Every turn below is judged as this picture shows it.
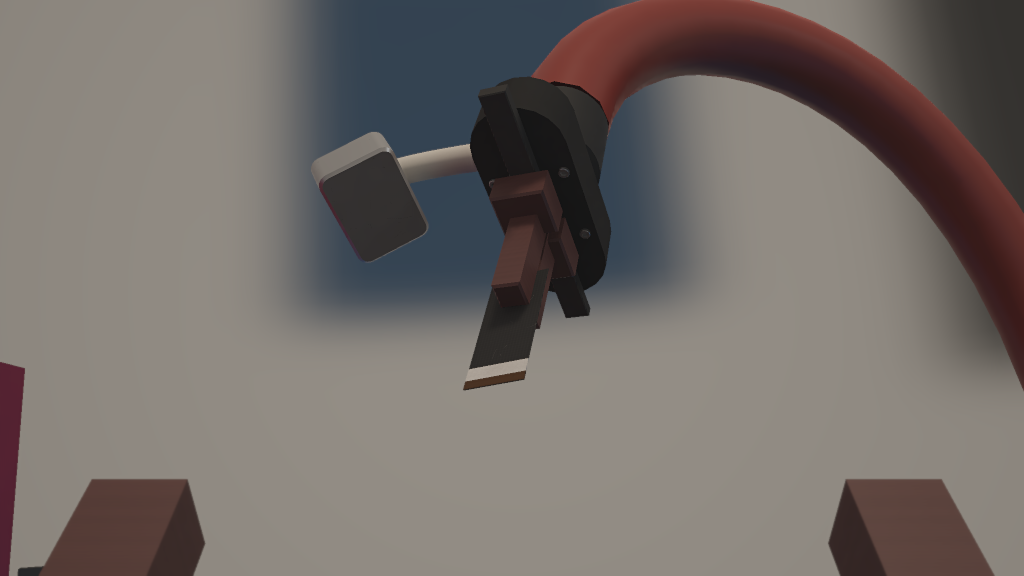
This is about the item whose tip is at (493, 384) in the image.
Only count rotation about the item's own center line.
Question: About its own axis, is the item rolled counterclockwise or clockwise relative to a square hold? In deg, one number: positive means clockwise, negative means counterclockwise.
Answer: -7
